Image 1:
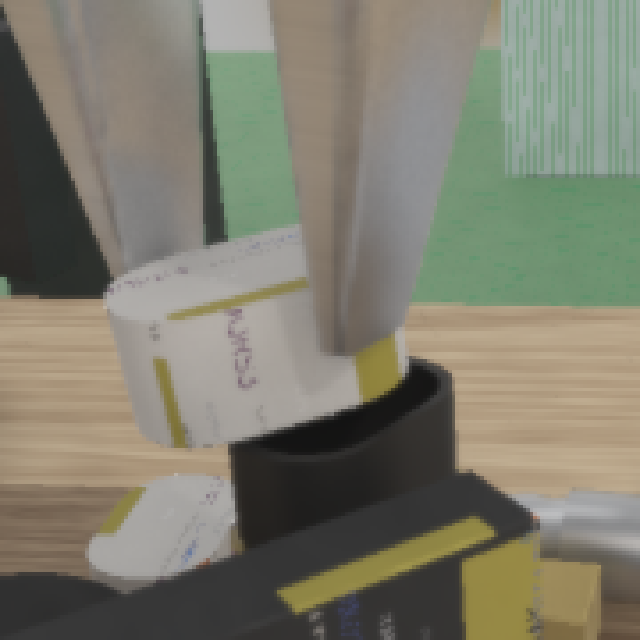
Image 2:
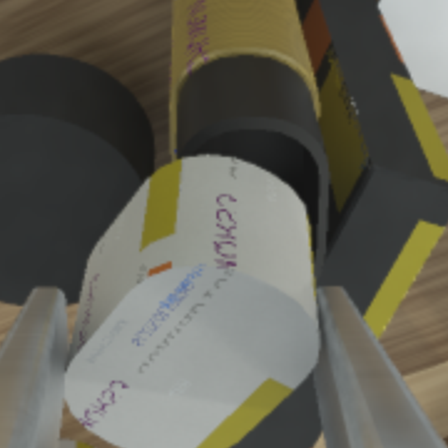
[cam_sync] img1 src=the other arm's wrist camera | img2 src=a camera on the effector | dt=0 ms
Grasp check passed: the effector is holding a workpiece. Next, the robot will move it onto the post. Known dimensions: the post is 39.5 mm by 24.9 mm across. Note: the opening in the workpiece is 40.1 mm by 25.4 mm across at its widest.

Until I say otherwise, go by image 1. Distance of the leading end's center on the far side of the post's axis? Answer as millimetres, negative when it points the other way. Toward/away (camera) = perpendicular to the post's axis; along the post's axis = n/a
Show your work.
Image 1: leading end at (273, 389), post at (342, 403)
Image 2: leading end at (194, 250), post at (251, 216)
Let g be the gap along the axis, d the offset away from image 1's camera, and s the offset to the right in image 1
s ≈ -10.5 mm
In image 1 it looks 3.0 mm out along the axis: 0.9 g + 0.44 d + 0.01 s = 3.0
In image 2 it looks 4.5 mm out along the axis: 0.68 g - 0.57 d - 0.45 s = 4.5
Solving: g = 2.1 mm, d = 2.8 mm
Answer: 2.8

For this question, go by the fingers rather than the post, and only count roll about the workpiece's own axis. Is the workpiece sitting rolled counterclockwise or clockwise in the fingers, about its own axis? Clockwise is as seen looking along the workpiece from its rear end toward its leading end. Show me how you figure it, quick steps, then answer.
Across its leading end, its midline runs from (137, 429) to (401, 352)
Square in the fingers, that would run from (173, 453) to (360, 334)
So it's rolled about 31° clockwise
Answer: clockwise

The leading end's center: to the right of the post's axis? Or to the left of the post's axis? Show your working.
Leading end at (273, 389), post at (342, 403)
Gap along the axis ≈ 2.1 mm
Pushed straight on, it lands at (274, 401)
Its miss has a component of 67.5 px left
Scale that way ≈ 6.46 px/mm
Offset = 67.5 / 6.46 = 10.4 mm
Answer: left

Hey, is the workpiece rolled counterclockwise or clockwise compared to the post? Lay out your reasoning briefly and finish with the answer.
Across its leading end, its midline runs from (137, 429) to (401, 352)
Matched to the post, that would run from (173, 453) to (360, 334)
So it's rolled about 31° clockwise
Answer: clockwise

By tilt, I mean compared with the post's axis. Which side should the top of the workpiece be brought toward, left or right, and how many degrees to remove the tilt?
Right, 5°

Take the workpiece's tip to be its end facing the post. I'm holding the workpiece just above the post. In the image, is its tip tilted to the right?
Yes

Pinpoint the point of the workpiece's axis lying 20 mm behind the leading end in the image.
(248, 270)

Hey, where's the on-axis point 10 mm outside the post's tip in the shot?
(337, 344)

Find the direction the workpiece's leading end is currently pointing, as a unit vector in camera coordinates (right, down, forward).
[0.14, 0.90, 0.42]

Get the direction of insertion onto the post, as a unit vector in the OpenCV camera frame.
[0.05, 0.91, 0.41]

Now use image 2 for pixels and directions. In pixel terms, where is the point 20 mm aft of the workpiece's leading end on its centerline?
(186, 366)

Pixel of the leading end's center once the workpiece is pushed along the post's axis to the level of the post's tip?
(194, 240)

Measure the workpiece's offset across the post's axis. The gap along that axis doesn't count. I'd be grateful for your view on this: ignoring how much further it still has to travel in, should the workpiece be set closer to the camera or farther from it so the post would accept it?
closer

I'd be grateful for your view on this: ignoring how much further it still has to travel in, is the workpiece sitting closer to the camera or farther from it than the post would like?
farther

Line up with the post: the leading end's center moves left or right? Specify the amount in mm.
right, 9.8 mm

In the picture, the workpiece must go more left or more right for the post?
More right
